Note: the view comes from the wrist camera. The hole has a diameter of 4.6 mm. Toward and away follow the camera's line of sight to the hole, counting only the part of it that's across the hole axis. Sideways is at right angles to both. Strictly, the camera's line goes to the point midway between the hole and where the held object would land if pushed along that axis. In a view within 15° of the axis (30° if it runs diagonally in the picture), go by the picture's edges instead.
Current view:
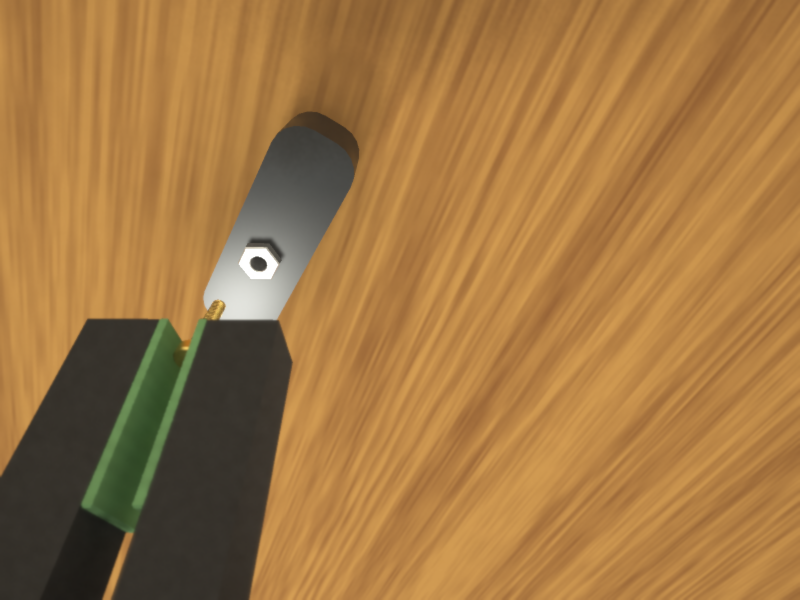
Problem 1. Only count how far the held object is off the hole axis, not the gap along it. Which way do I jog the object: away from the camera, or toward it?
away

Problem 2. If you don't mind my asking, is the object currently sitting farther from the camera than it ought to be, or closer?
closer

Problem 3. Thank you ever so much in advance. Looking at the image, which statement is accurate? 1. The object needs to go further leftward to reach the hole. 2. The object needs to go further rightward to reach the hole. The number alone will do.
2
